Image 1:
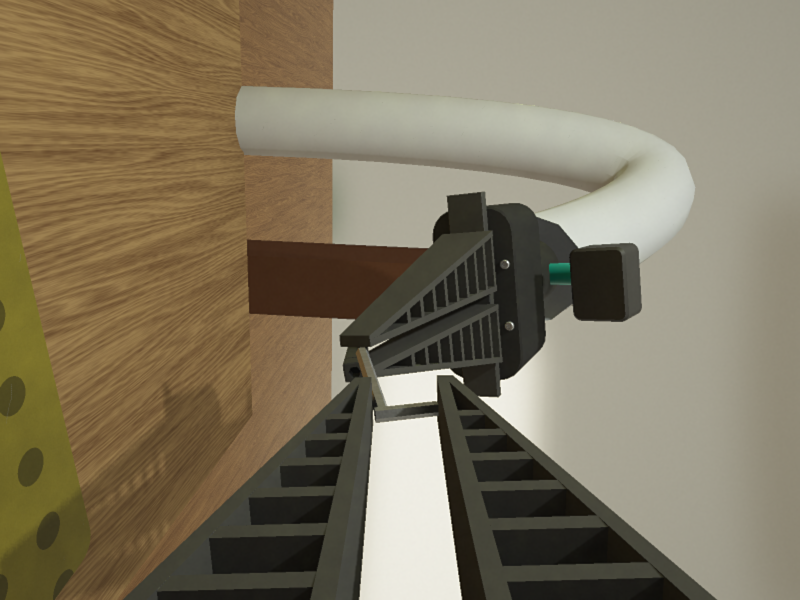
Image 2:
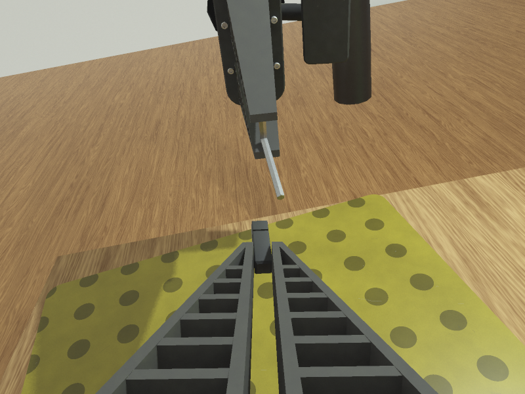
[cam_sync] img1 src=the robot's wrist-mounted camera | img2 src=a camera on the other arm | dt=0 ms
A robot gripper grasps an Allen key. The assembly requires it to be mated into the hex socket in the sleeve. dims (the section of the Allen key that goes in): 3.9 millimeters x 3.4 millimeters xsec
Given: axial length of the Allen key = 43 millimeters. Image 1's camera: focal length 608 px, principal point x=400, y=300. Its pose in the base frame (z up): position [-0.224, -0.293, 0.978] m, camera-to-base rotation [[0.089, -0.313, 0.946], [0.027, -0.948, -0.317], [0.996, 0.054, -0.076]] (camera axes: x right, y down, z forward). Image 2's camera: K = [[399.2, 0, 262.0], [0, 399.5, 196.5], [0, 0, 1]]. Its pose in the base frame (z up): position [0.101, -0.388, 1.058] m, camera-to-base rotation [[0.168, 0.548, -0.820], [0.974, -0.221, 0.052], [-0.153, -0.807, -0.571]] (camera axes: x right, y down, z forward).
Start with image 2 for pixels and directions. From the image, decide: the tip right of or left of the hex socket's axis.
Right
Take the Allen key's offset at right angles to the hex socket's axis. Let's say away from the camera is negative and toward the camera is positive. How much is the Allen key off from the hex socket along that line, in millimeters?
+3 mm
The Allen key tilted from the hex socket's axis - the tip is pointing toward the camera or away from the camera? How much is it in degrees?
Away, 11 deg
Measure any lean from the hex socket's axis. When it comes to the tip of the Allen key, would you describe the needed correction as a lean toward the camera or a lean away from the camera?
Toward
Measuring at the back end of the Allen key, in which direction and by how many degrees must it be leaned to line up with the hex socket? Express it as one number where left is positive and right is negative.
-6°
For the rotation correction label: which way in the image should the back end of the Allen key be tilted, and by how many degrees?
Right, 6°
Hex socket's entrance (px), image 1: x=354, y=372
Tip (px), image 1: x=361, y=352
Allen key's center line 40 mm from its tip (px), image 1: x=382, y=412
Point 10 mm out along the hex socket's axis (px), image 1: x=352, y=382
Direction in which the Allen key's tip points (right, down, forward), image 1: [-0.19, -0.31, 0.93]
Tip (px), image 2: x=280, y=197
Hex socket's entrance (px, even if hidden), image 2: x=259, y=226
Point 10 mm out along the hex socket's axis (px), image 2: x=257, y=211
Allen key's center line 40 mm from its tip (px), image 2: x=263, y=140
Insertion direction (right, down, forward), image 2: [0.07, 0.64, -0.77]
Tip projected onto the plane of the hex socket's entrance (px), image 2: x=284, y=217
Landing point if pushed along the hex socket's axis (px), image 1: x=364, y=340
